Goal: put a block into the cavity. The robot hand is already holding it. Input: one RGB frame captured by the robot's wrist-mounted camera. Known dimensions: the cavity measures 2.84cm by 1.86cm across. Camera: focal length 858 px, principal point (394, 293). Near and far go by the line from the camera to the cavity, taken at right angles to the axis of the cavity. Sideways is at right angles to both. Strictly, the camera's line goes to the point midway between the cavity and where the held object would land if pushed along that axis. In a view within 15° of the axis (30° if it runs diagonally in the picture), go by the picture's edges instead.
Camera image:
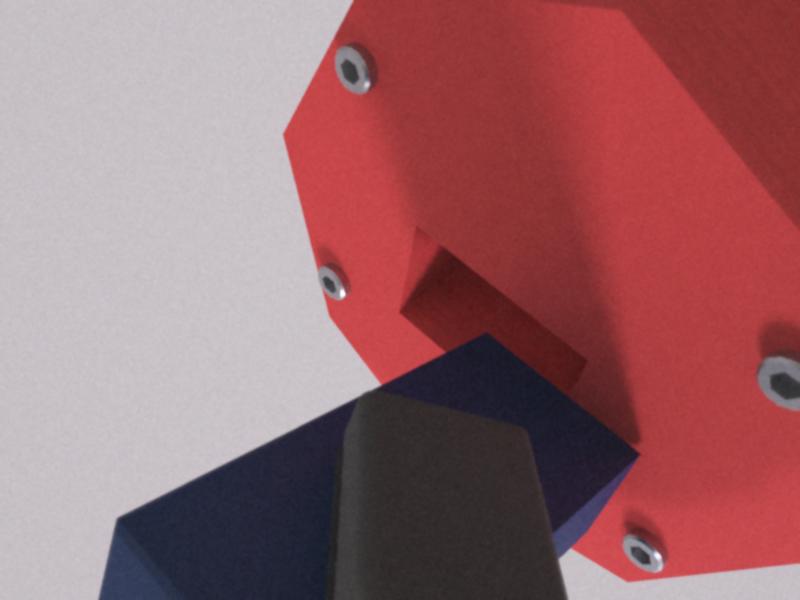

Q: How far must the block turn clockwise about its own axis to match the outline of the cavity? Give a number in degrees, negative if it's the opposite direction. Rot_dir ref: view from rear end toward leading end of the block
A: 2.3
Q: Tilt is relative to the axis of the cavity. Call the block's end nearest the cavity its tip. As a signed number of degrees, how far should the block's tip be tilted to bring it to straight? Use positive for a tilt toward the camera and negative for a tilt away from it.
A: +18.3°
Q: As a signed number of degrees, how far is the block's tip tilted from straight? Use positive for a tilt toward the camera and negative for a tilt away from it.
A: -18.3°
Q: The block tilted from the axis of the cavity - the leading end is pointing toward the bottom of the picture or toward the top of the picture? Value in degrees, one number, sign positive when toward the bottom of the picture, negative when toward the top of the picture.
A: 6.4
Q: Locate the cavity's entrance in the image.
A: (483, 333)
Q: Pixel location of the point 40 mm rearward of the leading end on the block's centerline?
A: (325, 580)
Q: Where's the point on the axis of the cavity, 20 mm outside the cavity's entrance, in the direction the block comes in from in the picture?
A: (377, 420)
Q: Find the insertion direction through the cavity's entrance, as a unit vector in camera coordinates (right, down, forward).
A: [0.70, -0.50, 0.52]
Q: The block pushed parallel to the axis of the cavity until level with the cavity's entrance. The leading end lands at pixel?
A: (550, 418)
